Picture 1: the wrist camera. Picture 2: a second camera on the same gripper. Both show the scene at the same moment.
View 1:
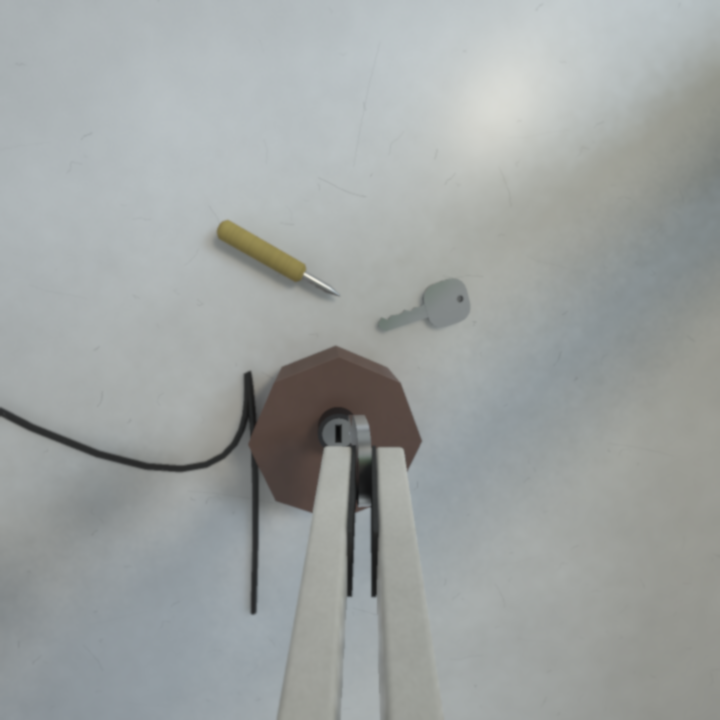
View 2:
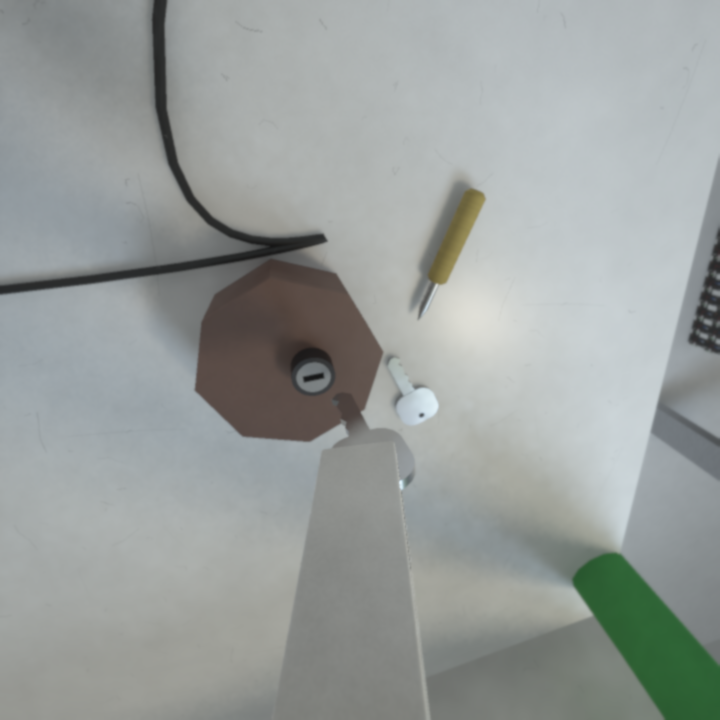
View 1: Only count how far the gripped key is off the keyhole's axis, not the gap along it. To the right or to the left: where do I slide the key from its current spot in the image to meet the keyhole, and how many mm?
To the left, 7 mm

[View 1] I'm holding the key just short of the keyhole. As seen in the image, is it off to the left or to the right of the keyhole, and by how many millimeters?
To the right, 7 mm

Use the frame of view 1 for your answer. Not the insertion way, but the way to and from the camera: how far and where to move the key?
8 mm farther from the camera

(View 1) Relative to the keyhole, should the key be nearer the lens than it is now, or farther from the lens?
Farther

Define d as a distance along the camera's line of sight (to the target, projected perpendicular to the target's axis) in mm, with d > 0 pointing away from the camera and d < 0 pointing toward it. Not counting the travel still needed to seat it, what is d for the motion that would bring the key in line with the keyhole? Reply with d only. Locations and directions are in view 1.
8

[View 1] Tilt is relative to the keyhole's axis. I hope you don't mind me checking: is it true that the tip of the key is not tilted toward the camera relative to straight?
Yes

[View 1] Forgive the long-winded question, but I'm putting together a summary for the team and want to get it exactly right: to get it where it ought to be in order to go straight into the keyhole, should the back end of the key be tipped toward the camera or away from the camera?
Away
